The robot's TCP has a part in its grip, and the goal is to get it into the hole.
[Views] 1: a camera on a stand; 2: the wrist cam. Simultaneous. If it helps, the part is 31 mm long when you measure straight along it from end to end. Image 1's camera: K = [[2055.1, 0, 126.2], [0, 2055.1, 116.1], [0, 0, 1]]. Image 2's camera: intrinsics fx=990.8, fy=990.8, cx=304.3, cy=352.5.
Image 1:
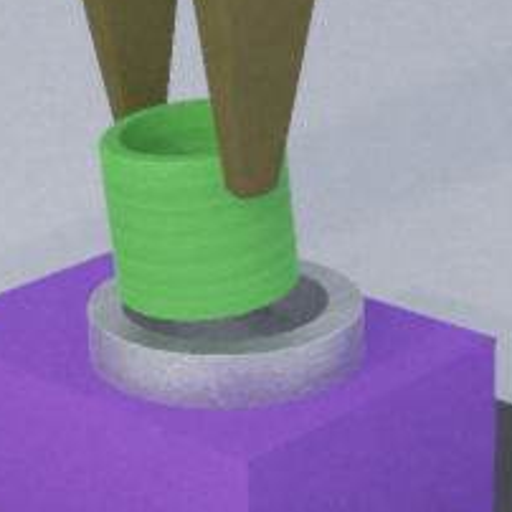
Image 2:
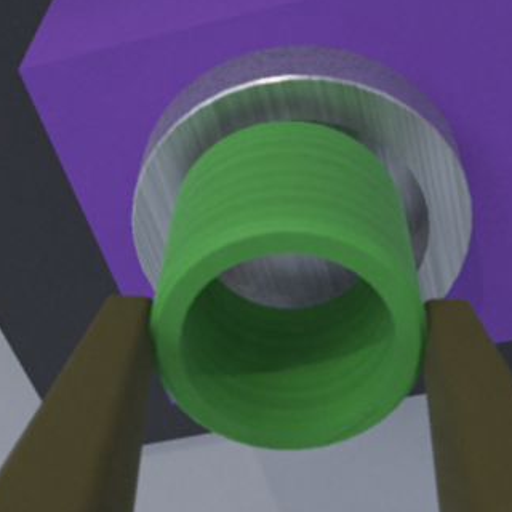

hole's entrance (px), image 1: (225, 300)
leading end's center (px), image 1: (209, 279)
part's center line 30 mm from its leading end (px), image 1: (190, 132)
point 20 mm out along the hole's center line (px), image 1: (222, 202)
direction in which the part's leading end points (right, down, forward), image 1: [0.13, 0.93, 0.33]
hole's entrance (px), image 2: (302, 236)
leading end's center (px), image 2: (288, 231)
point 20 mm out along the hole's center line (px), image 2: (302, 315)
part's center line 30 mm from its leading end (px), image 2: (288, 345)
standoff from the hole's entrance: 5.9 mm
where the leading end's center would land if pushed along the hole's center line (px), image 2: (289, 210)
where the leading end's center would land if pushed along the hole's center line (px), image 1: (209, 308)
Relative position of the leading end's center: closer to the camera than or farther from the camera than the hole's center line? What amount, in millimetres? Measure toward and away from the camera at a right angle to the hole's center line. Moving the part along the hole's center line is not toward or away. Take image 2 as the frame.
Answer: closer, 4.7 mm
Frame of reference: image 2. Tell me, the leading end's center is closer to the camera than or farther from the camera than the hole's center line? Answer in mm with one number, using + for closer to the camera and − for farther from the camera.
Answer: 4.7
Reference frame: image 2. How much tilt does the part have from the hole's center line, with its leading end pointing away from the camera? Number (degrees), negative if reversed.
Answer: 6
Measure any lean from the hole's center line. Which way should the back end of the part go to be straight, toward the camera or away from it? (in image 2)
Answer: Away from the camera, by 6°.
